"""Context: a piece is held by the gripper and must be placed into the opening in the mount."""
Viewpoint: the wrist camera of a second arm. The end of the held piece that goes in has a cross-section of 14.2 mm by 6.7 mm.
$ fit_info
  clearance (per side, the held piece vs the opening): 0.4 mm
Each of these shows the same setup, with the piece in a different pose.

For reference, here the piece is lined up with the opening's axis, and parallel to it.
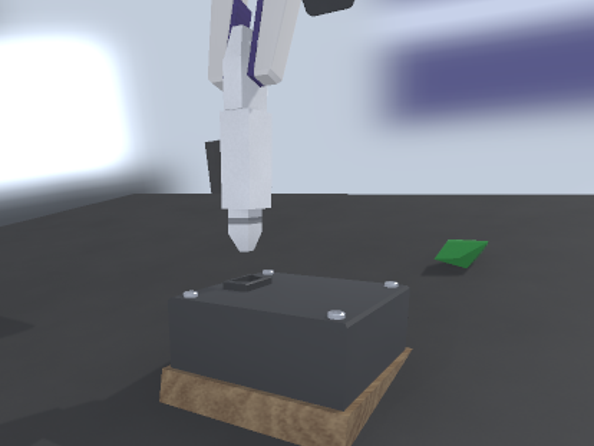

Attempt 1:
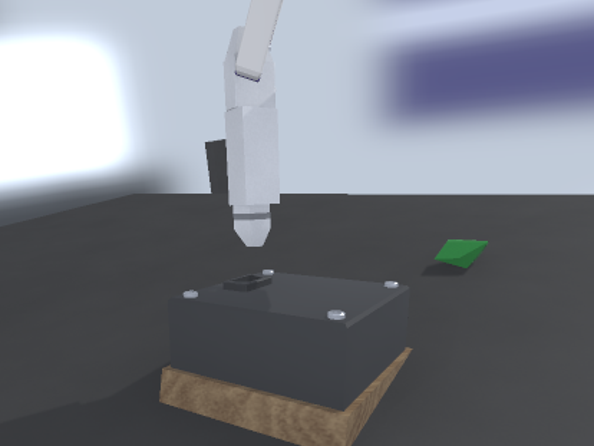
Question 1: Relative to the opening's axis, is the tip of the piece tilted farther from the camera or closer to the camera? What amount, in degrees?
closer, 1°
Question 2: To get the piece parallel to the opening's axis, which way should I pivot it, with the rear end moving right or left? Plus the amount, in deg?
right, 2°
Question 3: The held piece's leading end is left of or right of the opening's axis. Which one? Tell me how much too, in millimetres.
right, 3 mm

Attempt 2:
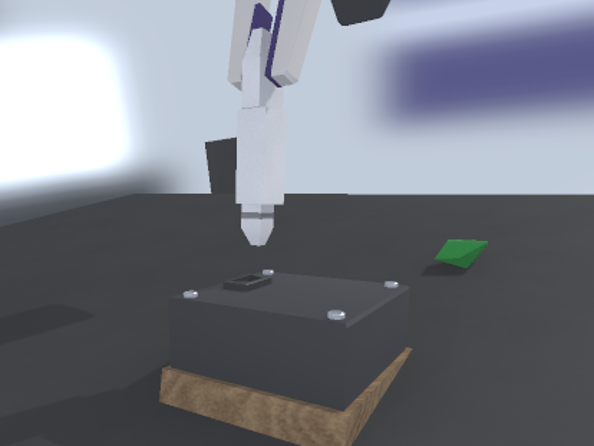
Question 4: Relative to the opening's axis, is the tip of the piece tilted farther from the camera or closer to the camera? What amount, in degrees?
closer, 1°
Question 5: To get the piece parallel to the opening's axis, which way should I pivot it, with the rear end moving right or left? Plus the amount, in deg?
left, 2°
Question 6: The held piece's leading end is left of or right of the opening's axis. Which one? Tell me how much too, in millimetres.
right, 4 mm

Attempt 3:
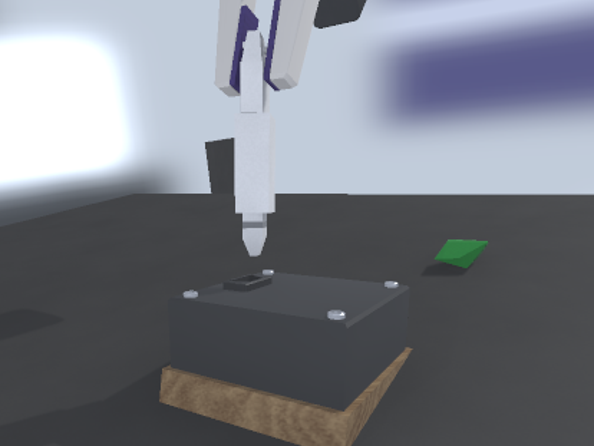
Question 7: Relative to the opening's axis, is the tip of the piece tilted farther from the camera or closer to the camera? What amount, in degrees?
closer, 2°
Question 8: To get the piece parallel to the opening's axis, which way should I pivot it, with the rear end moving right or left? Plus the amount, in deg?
left, 1°
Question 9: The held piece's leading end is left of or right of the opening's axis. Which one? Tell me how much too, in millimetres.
right, 3 mm

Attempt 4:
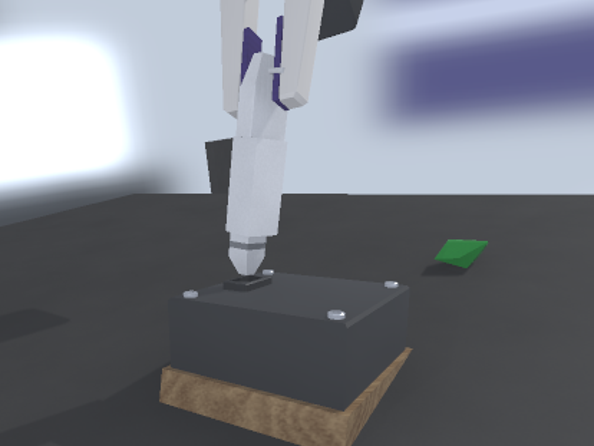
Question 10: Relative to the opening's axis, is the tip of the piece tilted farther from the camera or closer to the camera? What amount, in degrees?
farther, 4°
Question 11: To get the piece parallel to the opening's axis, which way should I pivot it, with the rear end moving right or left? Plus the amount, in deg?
left, 6°
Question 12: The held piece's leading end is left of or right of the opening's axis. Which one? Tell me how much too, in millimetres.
0 mm

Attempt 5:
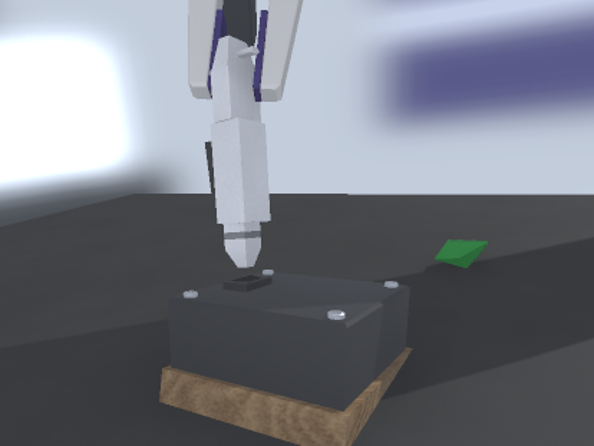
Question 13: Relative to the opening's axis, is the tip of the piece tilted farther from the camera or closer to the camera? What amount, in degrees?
closer, 4°
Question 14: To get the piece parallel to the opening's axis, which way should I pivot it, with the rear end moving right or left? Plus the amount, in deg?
right, 3°
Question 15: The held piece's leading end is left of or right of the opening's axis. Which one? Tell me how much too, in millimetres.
0 mm
